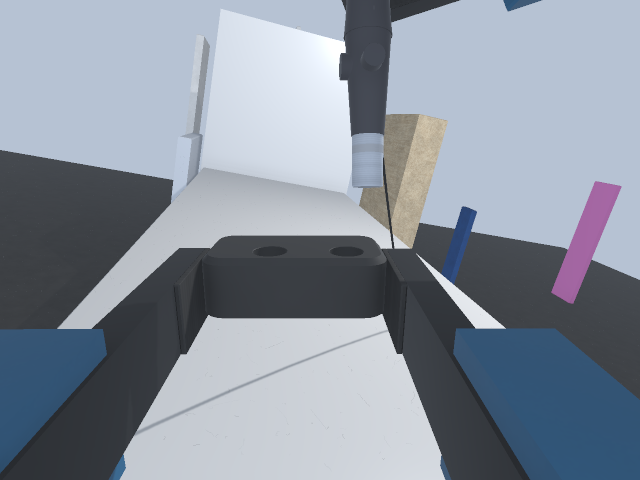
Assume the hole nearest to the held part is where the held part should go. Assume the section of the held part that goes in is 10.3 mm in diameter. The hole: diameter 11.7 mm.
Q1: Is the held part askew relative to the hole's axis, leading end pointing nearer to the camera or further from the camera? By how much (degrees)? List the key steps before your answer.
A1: If it were straight, the held part would be seen about 82° from end-on
It's seen about 94° from end-on
Its back end leans 94 - 82 = 12° further from the camera, so its leading end points nearer to the camera
Answer: nearer, 12°

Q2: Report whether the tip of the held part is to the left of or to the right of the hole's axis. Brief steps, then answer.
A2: Leading end at (367, 186), hole at (346, 251)
Gap along the axis ≈ 22.0 mm
Pushed straight in, it lands at (365, 250)
Its miss has a component of 18.5 px to the right
Scale that way ≈ 2.89 px/mm
Offset = 18.5 / 2.89 = 6.4 mm
Answer: right

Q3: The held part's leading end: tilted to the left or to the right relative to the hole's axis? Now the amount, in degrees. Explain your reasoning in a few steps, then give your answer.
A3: Leading end at (367, 186)
50 mm back along its center line: (367, 31)
If it were straight, that would be at (374, 20)
The difference has a component of 5.2 px to the left
At about 3.23 px/mm, that's 5.2 / 3.23 = 1.6 mm
Its back end leans asin(1.6 / 50) = 2° that way, so its leading end points to the right
Answer: right, 2°

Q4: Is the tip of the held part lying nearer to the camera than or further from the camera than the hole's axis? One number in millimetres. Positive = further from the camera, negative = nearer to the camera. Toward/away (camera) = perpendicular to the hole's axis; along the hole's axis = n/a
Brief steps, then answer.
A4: Leading end at (367, 186), hole at (346, 251)
Gap along the axis ≈ 22.0 mm
Pushed straight in, it lands at (365, 250)
Its miss has a component of 1.8 px further from the camera
Scale that way ≈ 0.84 px/mm
Offset = 1.8 / 0.84 = 2.1 mm
Answer: 2.1
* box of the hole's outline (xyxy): [329, 246, 363, 256]
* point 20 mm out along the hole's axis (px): (347, 193)
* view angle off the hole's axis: 73°
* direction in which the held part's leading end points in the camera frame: [0.01, 1.00, 0.07]
